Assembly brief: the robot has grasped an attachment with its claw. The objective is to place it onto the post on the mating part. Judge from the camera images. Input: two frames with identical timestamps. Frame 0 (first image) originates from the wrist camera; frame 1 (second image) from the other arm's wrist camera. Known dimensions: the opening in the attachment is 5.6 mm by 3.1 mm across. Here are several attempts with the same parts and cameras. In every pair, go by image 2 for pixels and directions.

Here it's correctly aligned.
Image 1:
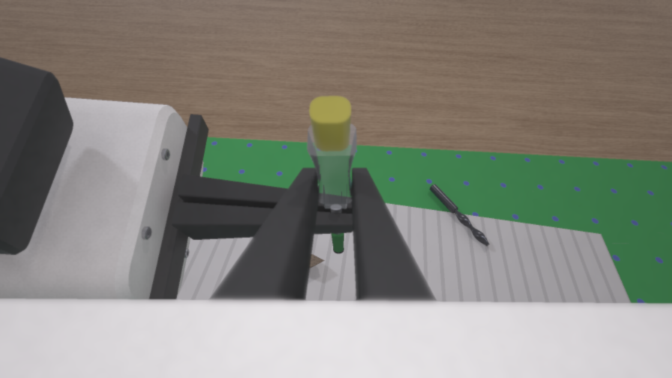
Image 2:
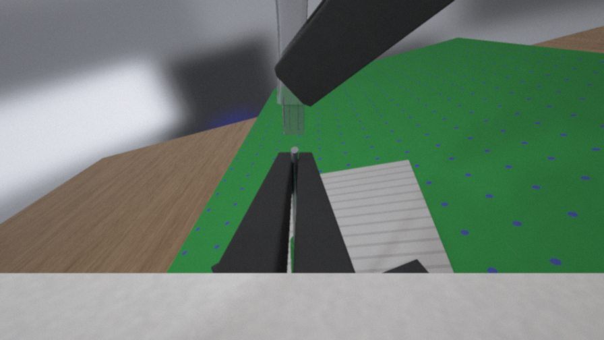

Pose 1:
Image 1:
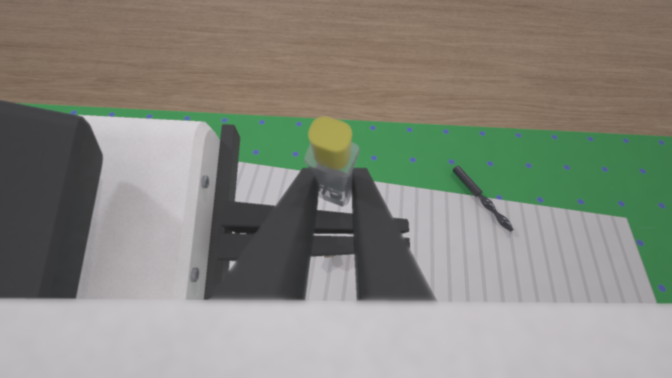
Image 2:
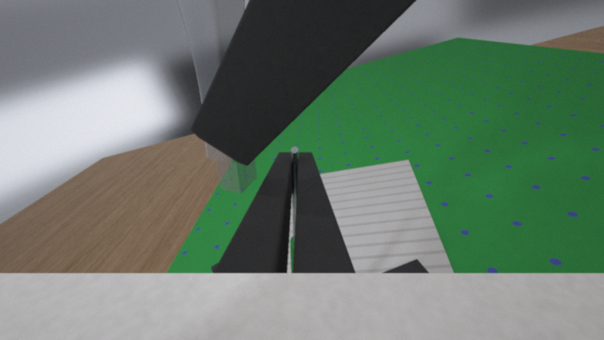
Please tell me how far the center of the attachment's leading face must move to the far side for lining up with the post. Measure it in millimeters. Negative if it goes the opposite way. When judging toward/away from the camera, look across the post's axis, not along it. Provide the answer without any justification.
20.3
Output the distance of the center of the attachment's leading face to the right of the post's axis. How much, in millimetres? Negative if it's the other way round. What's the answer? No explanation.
-18.7
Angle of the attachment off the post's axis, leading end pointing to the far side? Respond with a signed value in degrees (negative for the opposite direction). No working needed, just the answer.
0
